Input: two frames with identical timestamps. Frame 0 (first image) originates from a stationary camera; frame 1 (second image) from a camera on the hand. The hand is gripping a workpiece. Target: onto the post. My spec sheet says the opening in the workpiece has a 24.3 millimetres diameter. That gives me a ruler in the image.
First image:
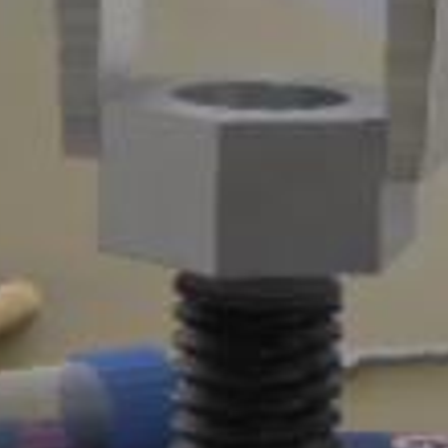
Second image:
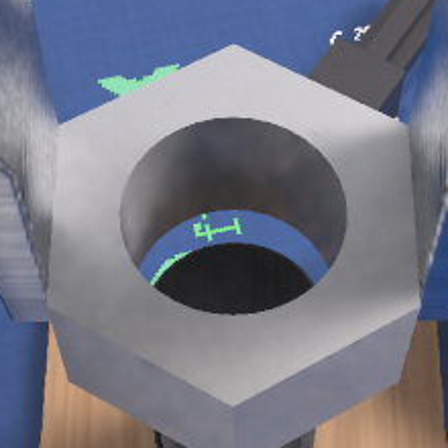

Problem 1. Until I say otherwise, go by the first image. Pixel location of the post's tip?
[257, 279]
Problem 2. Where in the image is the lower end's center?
[257, 246]
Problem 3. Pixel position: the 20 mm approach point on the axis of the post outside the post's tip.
[260, 132]
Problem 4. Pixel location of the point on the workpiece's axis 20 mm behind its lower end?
[260, 98]
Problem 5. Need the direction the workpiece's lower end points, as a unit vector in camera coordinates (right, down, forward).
[-0.02, 1.00, 0.03]
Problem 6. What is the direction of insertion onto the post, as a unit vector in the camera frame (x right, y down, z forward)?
[-0.02, 1.00, 0.03]
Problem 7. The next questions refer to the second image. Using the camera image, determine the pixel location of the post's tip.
[234, 321]
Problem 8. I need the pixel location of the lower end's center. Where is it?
[233, 297]
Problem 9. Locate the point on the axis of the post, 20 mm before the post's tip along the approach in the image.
[234, 243]
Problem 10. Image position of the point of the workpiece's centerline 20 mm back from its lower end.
[233, 214]
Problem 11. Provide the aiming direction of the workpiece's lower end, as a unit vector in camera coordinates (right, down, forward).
[0.00, 0.45, 0.89]
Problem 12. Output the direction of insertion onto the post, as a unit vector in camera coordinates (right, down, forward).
[0.00, 0.45, 0.89]
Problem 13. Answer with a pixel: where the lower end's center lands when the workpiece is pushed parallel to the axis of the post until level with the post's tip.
[233, 314]
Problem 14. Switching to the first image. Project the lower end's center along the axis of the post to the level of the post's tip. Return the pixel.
[256, 281]
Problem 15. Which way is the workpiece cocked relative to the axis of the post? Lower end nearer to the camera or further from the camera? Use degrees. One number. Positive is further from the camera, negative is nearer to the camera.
0
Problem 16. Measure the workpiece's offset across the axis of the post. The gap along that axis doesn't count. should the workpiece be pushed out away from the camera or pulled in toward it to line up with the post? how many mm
pushed out away from the camera, 1.0 mm
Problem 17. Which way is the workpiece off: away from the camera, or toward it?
toward
